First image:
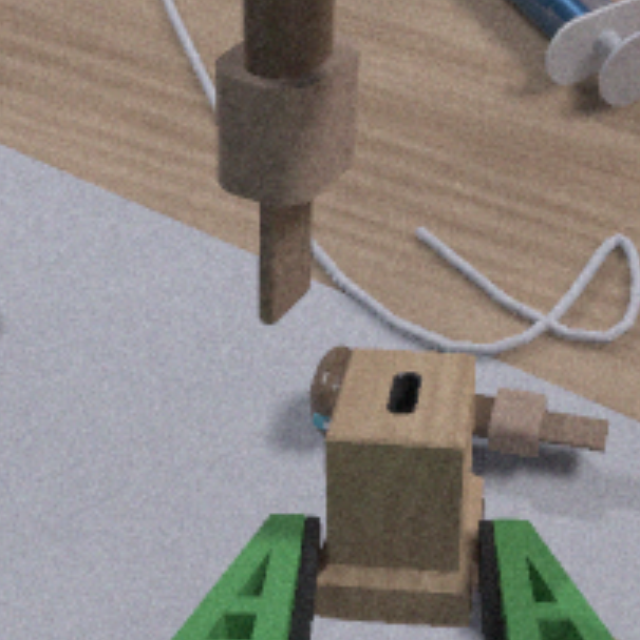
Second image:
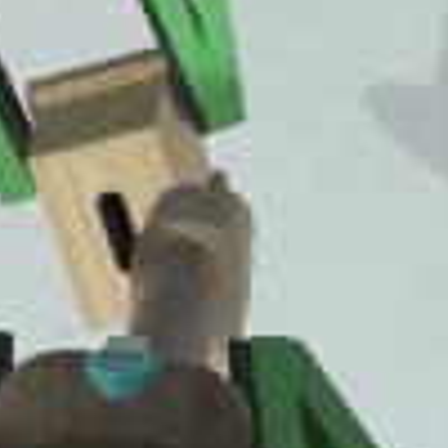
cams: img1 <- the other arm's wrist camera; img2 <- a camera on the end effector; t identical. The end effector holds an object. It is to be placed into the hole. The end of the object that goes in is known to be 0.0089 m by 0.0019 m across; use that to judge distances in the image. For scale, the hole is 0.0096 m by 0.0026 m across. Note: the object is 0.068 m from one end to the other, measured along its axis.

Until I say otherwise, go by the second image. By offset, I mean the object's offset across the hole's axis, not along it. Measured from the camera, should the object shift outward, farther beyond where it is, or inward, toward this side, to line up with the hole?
Outward
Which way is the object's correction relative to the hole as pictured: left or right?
Left
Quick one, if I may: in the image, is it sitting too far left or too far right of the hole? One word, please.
right
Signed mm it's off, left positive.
-10 mm
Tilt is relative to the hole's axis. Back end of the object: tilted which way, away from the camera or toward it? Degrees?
Toward the camera, 5°
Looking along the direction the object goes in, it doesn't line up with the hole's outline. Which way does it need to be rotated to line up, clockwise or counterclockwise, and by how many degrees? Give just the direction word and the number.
counterclockwise 18
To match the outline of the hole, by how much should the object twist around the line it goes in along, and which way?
Anticlockwise, 18°.
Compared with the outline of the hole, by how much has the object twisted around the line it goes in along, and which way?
Clockwise, 18°.
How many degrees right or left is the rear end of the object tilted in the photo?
6° left.
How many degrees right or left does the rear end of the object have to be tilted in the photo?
6° right.
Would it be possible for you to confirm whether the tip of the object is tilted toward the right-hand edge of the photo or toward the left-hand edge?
It is tilted toward the right-hand edge.
